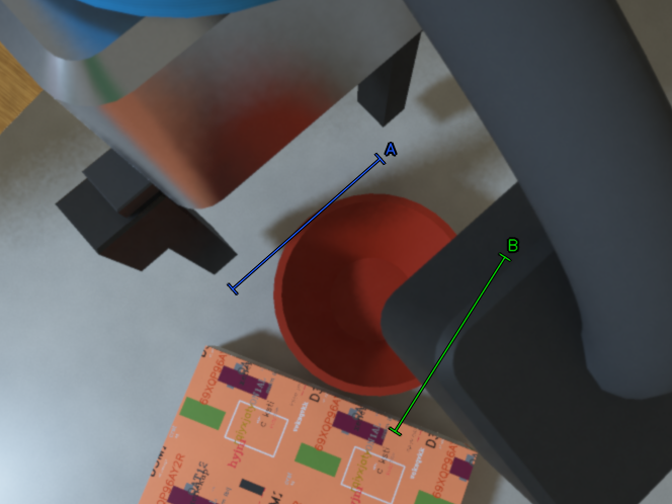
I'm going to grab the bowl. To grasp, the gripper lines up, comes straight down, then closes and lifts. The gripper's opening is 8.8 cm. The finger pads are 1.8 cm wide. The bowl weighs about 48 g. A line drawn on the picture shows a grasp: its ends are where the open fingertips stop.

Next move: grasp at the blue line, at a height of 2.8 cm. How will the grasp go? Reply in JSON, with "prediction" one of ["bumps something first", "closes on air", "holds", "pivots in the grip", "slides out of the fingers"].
{"prediction": "slides out of the fingers"}
